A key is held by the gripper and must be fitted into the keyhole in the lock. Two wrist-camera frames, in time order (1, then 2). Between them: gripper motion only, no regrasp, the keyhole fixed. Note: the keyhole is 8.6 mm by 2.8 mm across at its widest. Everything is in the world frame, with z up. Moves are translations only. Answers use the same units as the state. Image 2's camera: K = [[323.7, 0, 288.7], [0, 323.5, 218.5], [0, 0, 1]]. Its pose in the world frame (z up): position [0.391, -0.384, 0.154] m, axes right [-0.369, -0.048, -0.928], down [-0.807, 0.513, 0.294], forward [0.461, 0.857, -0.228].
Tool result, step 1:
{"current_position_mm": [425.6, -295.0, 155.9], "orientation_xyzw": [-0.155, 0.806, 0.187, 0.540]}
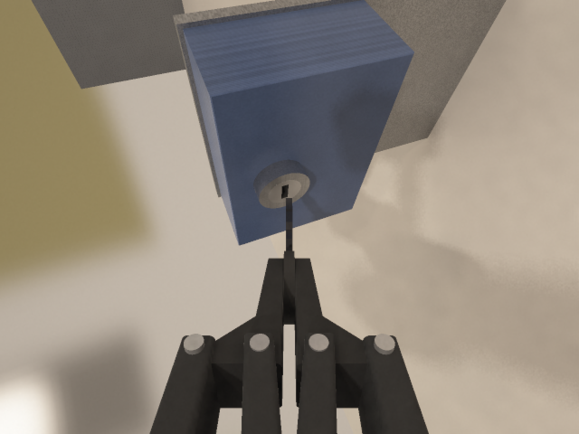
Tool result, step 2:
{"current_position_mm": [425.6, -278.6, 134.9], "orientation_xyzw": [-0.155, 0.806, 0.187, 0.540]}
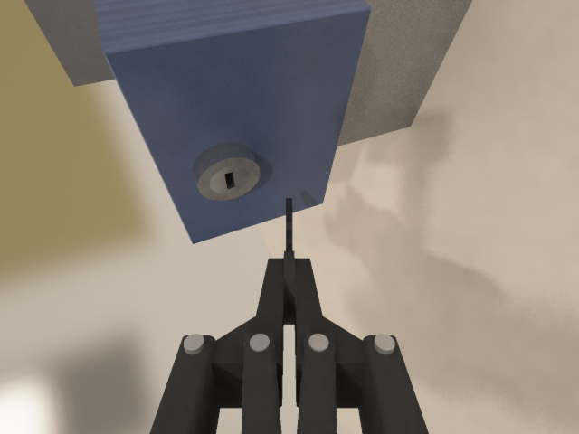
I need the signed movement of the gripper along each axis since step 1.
[0.0, 16.4, -21.0]
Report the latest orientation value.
[-0.155, 0.806, 0.187, 0.540]
